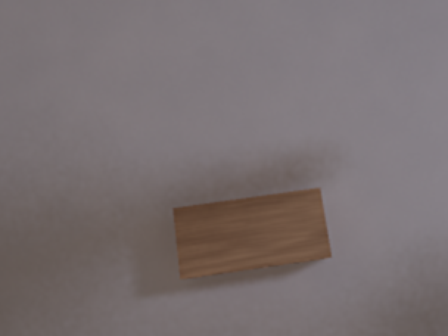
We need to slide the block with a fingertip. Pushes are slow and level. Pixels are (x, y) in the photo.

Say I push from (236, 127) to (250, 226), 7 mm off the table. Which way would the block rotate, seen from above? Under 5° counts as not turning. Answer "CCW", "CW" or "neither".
neither
